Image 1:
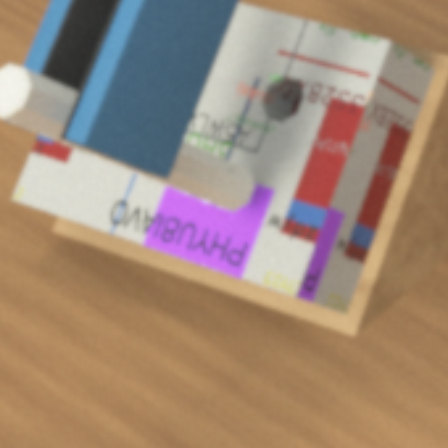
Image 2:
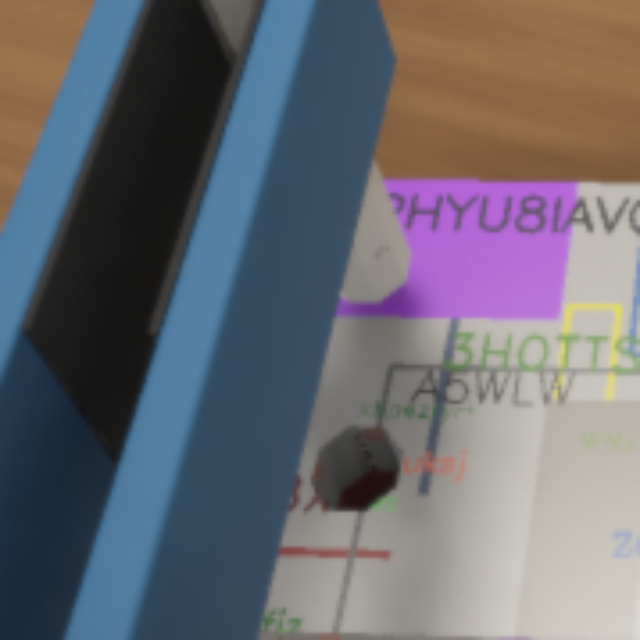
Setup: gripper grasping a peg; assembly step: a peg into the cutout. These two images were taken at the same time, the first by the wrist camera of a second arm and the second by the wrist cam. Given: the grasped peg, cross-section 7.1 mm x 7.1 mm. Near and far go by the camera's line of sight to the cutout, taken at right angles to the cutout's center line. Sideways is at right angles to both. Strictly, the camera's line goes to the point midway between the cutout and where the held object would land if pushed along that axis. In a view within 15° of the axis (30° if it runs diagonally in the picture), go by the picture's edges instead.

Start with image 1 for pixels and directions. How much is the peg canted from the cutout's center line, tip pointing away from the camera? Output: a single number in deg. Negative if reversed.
+1
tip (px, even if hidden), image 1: x=235, y=189
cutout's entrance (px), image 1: x=282, y=98
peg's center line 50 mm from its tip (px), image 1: x=44, y=106
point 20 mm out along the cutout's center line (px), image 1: x=216, y=63
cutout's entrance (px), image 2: x=357, y=468
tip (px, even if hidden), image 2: x=372, y=270
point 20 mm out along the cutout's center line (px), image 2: x=305, y=358
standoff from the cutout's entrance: 4.8 mm
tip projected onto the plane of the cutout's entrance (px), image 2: x=382, y=296
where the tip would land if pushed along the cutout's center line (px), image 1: x=251, y=196
